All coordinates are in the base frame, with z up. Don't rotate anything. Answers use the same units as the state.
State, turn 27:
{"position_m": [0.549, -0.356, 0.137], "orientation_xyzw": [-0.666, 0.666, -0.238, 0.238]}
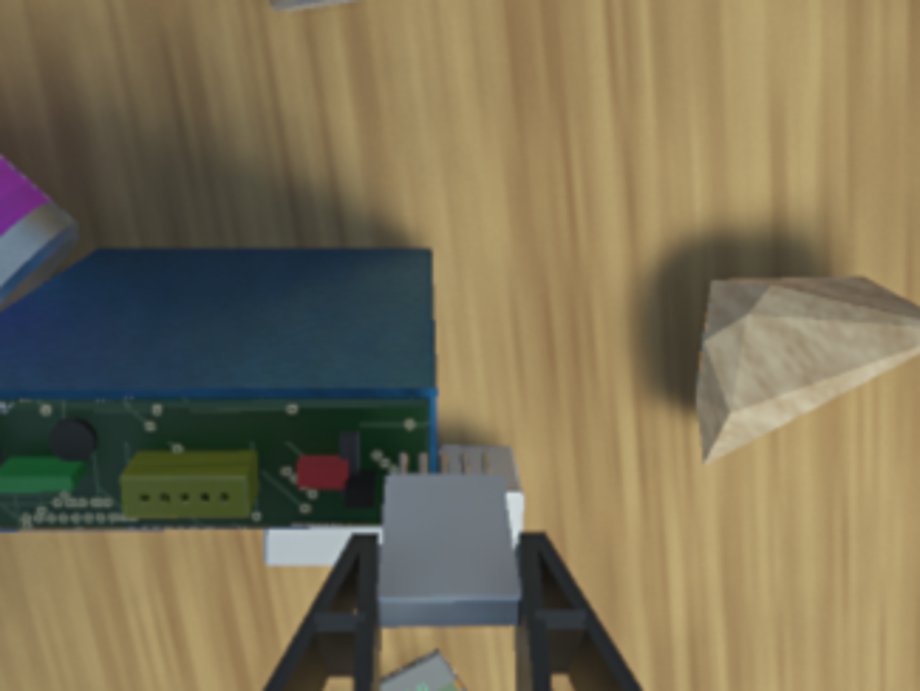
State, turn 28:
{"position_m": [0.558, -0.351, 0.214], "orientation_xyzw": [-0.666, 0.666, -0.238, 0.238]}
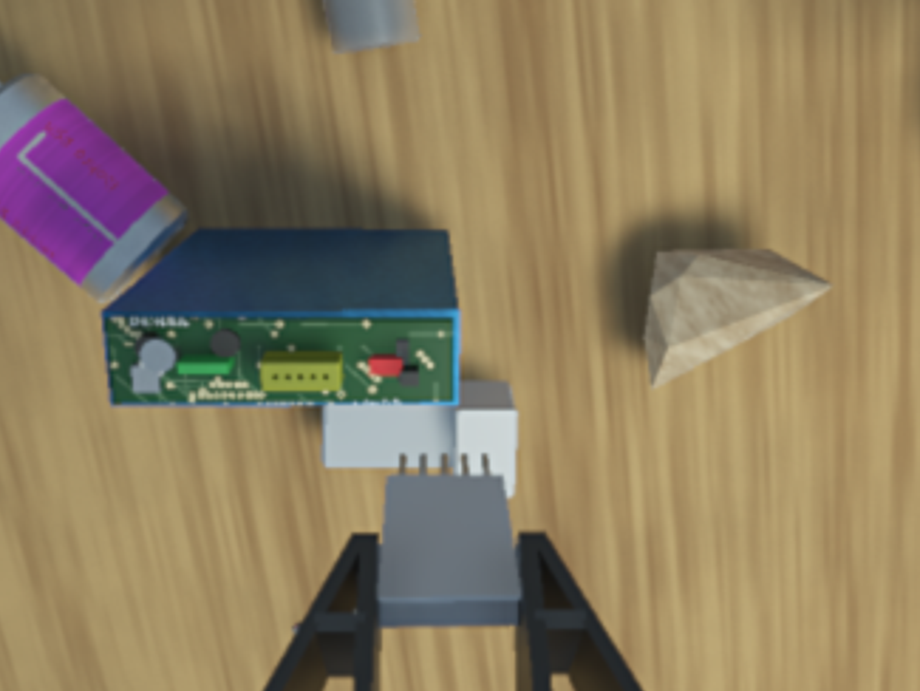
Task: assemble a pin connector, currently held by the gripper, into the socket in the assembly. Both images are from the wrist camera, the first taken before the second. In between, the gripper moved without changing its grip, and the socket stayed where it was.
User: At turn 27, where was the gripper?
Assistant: [0.549, -0.356, 0.137]
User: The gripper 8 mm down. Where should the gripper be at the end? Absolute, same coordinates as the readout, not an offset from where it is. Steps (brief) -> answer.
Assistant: Now at [0.558, -0.351, 0.214]
Move by [0.000, 0.000, -0.008]
x: 0.558 + 0.000 = 0.558
y: -0.351 + 0.000 = -0.351
z: 0.214 - 0.008 = 0.206
=> [0.558, -0.351, 0.206]
